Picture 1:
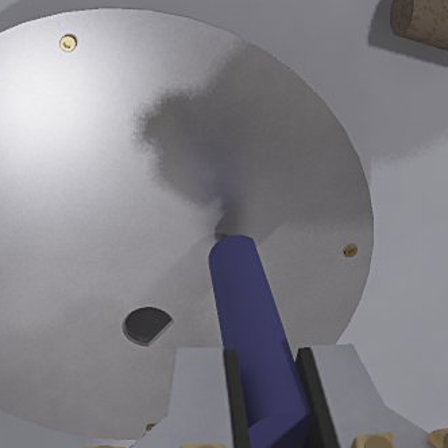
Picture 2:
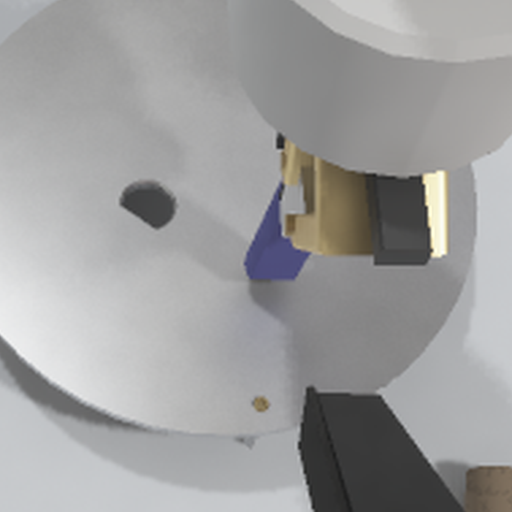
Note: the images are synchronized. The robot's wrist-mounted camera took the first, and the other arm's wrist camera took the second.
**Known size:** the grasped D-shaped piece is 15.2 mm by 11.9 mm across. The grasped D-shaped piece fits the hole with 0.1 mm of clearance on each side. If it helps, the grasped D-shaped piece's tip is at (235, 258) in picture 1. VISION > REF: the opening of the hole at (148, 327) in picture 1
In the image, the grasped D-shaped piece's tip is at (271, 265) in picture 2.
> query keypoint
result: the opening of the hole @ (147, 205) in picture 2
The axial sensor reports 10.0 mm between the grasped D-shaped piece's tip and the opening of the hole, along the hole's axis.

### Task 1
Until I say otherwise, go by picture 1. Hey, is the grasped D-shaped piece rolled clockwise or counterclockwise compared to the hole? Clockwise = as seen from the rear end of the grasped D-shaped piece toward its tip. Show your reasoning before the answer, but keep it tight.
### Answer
Across its tip, its midline runs from (214, 258) to (256, 258)
Matched to the hole, that would run from (219, 247) to (251, 269)
So it's rolled about 36° counterclockwise
Final answer: Counterclockwise

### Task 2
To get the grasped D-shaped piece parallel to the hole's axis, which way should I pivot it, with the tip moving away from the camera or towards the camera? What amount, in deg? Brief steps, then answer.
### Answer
If it were straight, the grasped D-shaped piece would be seen about 34° from end-on
It's seen about 32° from end-on
Its rear end leans 34 - 32 = 2° towards the camera, so its tip points away from the camera
Final answer: Towards, 2°

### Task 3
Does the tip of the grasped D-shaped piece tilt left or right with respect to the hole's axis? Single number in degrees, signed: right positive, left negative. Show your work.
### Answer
Tip at (235, 258)
50 mm back along its center line: (268, 384)
If it were straight, that would be at (265, 394)
The difference has a component of 2.7 px right
At about 4.94 px/mm, that's 2.7 / 4.94 = 0.5 mm
Its rear end leans asin(0.5 / 50) = 1° that way, so its tip points left
Final answer: -1

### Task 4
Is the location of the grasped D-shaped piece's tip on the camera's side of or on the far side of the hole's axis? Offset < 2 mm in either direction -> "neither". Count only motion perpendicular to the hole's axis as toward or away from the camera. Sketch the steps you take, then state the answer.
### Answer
Picture 1: tip at (235, 258), hole at (148, 327)
Picture 2: tip at (271, 265), hole at (147, 205)
Let g be the gap along the axis, d the offset away from picture 1's camera, and s the offset to the right in picture 1
s ≈ 27.4 mm
In picture 1 it looks -18.9 mm out along the axis: 0.65 g + 0.75 d - 0.09 s = -18.9
In picture 2 it looks 36.1 mm across the axis (right is positive): -0.97 d + 0.24 s = 36.1
Solving: g = 9.8 mm, d = -30.4 mm
Final answer: Camera's side
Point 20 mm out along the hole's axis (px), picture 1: (148, 371)
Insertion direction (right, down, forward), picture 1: [-0.01, -0.49, 0.87]
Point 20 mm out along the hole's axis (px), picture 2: (152, 170)
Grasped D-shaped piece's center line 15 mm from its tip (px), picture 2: (283, 241)
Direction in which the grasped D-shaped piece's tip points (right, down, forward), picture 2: [-0.10, 0.38, 0.92]
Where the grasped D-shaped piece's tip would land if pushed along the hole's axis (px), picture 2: (265, 280)
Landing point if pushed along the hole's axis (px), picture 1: (231, 239)
